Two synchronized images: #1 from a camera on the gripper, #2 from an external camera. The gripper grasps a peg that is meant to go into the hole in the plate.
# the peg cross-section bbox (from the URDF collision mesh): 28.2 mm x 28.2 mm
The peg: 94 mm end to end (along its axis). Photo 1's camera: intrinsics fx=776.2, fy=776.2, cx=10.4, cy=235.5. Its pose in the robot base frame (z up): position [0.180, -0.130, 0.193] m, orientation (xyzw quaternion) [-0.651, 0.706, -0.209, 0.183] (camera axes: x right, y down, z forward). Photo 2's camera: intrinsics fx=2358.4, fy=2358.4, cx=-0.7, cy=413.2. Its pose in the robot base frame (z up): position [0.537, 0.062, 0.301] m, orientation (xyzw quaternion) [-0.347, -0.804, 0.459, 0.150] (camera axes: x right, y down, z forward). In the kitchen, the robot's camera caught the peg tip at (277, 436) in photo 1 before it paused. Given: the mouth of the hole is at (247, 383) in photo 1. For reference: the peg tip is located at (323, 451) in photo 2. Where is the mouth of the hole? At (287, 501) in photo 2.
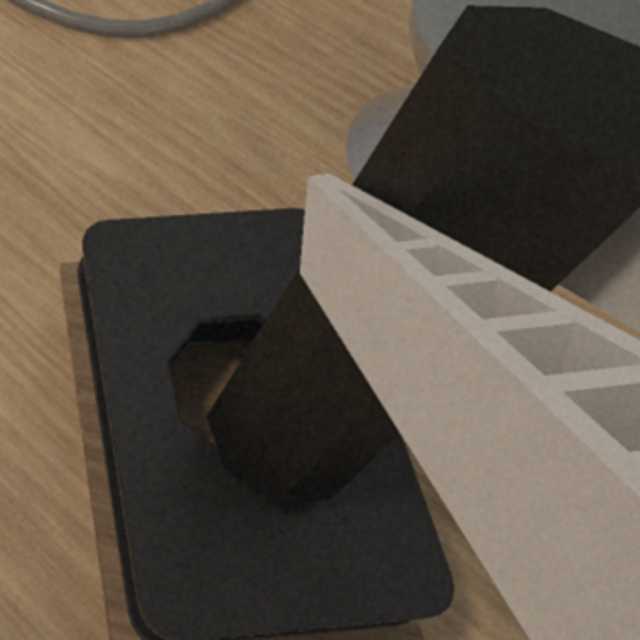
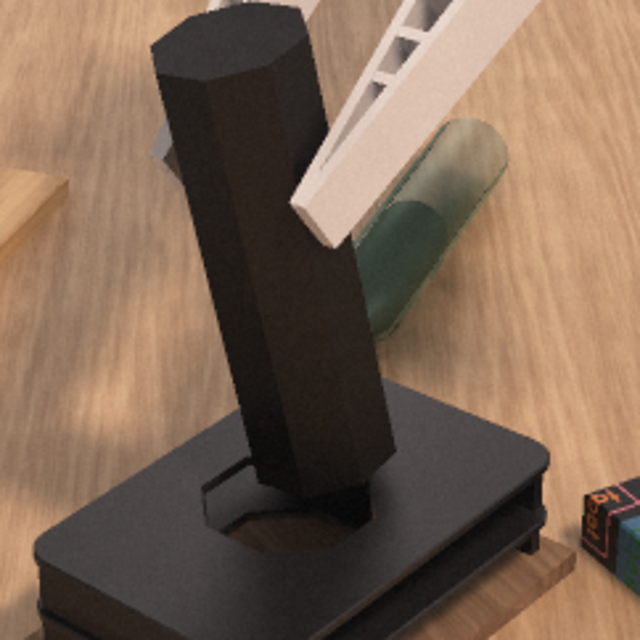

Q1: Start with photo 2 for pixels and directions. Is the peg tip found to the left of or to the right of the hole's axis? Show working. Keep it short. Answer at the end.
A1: Tip at (323, 451), hole at (287, 501)
Gap along the axis ≈ 4.1 mm
Pushed straight in, it lands at (323, 468)
Its miss has a component of 35.8 px to the right
Scale that way ≈ 5.0 px/mm
Offset = 35.8 / 5.0 = 7.2 mm
Final answer: right
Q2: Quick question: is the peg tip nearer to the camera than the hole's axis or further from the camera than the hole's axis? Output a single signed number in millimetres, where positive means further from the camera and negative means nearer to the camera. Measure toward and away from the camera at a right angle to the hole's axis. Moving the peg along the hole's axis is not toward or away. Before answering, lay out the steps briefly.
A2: Photo 2: tip at (323, 451), hole at (287, 501)
Photo 1: tip at (277, 436), hole at (247, 383)
Let g be the gap along the axis, d the offset away from photo 2's camera, and s the offset to the right in photo 2
s ≈ 7.2 mm
In photo 2 it looks 10.0 mm out along the axis: 0.82 g + 0.57 d - 0.01 s = 10.0
In photo 1 it looks 11.0 mm across the axis (right is positive): 1.0 d - 0.08 s = 11.0
Solving: g = 4.2 mm, d = 11.6 mm
Final answer: 11.6
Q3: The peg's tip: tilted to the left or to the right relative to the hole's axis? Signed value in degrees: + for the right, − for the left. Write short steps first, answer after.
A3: Tip at (323, 451)
50 mm back along its center line: (275, 242)
If it were straight, that would be at (322, 233)
The difference has a component of 47.2 px to the left
At about 5.27 px/mm, that's 47.2 / 5.27 = 9.0 mm
Its tail end leans asin(9.0 / 50) = 10° that way, so its tip points to the right
Final answer: 10
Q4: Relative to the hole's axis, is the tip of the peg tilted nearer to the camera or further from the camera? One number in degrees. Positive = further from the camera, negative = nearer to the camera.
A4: 2
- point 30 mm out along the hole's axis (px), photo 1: (290, 324)
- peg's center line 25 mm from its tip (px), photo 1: (328, 374)
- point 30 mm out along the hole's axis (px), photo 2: (285, 373)
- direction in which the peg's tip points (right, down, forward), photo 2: [0.26, 0.81, 0.53]
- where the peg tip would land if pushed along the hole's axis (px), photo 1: (272, 442)
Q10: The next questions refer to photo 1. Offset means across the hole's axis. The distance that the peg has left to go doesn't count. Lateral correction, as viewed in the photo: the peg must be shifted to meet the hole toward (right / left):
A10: Left
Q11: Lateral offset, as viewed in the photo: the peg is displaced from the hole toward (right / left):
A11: Right
